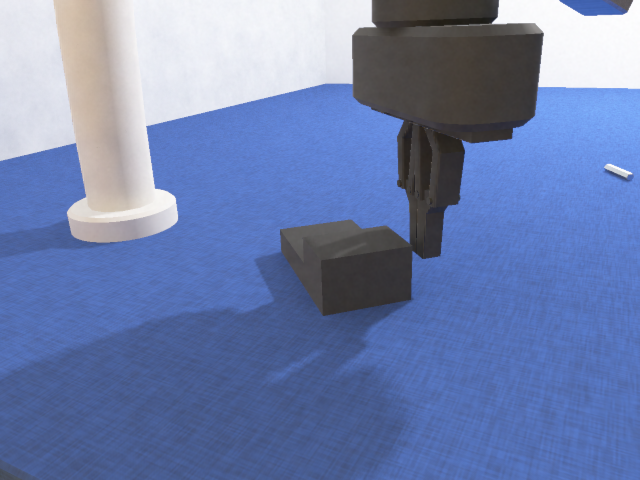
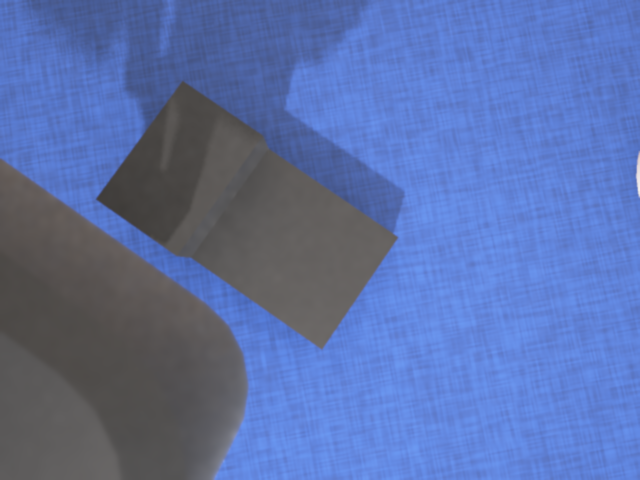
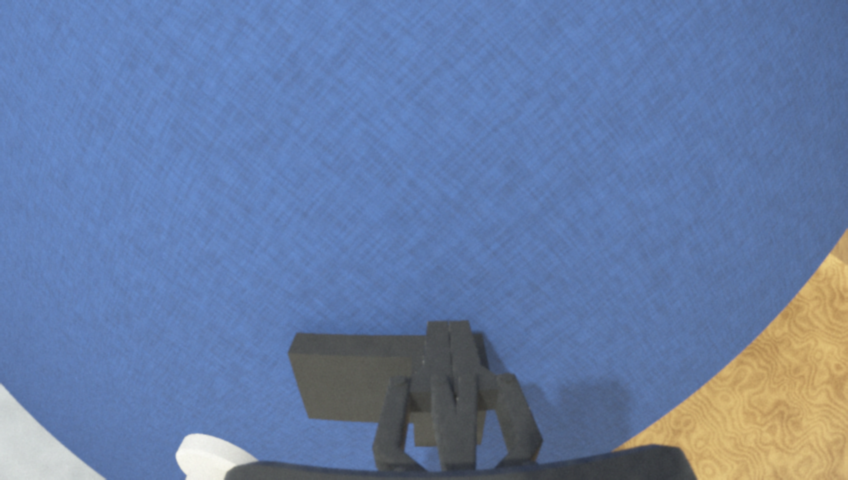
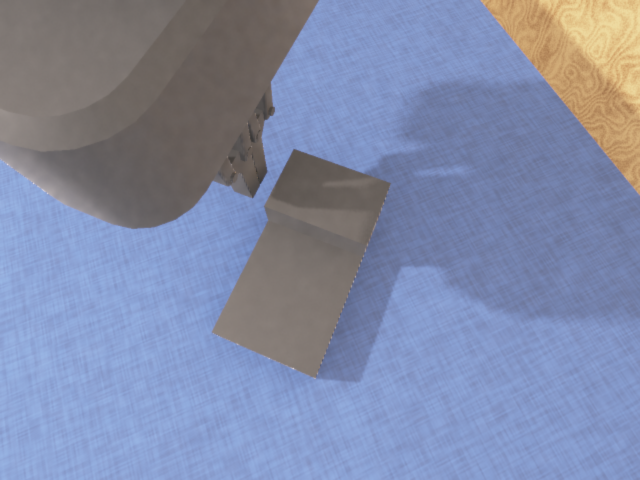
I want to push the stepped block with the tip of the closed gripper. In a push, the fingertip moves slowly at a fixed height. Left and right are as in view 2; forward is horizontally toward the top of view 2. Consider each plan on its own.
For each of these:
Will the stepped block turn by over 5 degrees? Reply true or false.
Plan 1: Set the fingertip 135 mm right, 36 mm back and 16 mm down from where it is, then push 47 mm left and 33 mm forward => false
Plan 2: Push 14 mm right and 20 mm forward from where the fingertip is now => true
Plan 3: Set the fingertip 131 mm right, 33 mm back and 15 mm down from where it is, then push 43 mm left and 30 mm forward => false
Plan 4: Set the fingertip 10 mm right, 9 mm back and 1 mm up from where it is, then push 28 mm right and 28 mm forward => false
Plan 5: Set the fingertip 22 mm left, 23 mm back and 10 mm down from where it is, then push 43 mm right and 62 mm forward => true
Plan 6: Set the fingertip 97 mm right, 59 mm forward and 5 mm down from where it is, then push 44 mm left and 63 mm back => true
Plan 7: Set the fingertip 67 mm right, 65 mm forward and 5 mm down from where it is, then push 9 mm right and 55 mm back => true
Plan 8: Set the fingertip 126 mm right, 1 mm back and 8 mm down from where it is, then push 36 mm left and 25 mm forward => true
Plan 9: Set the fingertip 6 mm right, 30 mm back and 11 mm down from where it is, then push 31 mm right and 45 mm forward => false
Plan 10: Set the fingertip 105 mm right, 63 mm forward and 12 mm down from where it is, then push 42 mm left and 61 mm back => true
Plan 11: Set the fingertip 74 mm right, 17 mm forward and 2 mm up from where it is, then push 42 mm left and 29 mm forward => true
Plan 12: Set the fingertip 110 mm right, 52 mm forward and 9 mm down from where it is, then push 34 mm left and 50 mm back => true
